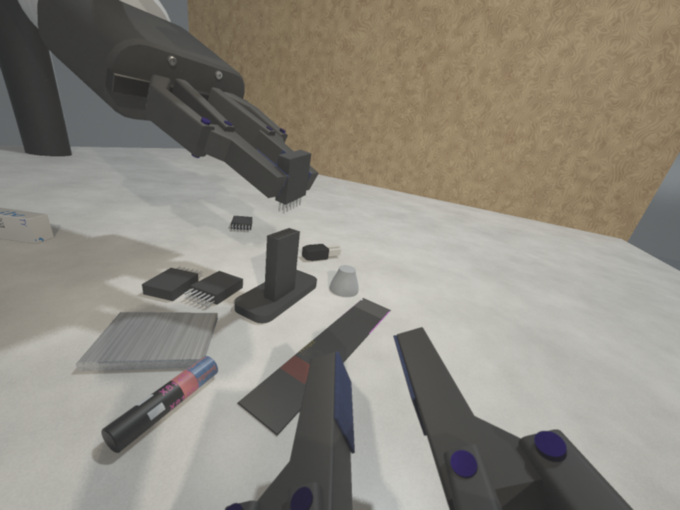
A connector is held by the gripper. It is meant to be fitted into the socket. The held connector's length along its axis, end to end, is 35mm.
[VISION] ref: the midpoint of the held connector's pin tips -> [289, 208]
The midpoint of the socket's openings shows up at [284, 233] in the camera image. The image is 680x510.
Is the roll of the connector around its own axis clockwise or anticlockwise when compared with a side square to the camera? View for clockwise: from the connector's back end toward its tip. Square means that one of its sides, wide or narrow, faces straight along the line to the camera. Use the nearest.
clockwise
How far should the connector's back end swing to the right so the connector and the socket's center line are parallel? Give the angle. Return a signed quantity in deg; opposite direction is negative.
-1
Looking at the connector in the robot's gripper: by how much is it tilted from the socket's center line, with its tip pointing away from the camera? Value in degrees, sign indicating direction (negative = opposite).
11
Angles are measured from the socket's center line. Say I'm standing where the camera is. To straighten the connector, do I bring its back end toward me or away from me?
Away
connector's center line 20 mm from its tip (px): [293, 178]
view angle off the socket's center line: 70 degrees
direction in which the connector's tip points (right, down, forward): [-0.19, 0.81, 0.56]
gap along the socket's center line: 17 mm
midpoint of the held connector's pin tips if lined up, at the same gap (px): [286, 208]
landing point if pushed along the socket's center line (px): [288, 232]
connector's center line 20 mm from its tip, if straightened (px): [292, 176]
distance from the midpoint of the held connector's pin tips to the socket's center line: 4 mm
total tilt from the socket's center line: 11 degrees
